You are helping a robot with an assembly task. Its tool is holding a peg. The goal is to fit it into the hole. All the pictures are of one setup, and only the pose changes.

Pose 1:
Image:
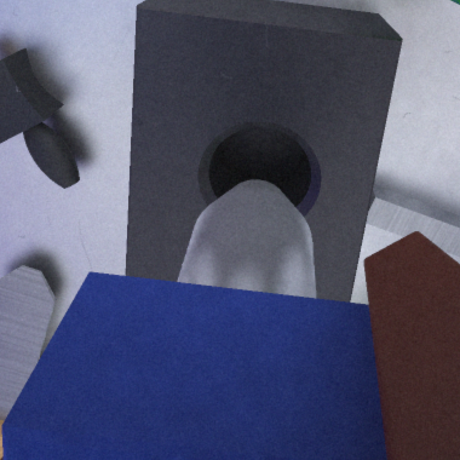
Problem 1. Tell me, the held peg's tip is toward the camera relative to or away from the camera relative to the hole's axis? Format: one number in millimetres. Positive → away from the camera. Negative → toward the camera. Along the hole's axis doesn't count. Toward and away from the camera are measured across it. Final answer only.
0.0

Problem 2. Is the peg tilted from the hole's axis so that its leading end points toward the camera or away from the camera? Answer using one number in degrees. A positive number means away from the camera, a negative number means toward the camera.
0
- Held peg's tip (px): (256,208)

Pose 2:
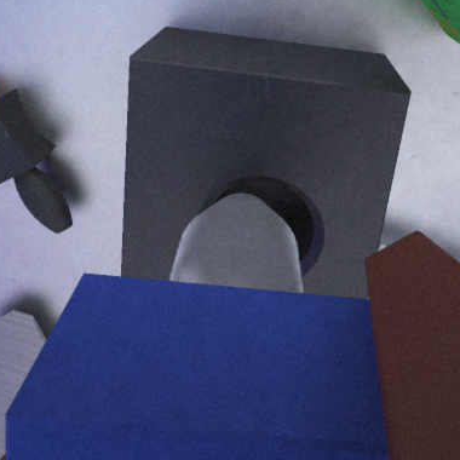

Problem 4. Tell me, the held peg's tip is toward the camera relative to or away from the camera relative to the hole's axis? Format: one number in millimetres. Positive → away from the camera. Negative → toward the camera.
-4.5

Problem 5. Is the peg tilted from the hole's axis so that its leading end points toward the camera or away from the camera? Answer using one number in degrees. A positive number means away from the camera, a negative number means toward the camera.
3
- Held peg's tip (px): (240,221)
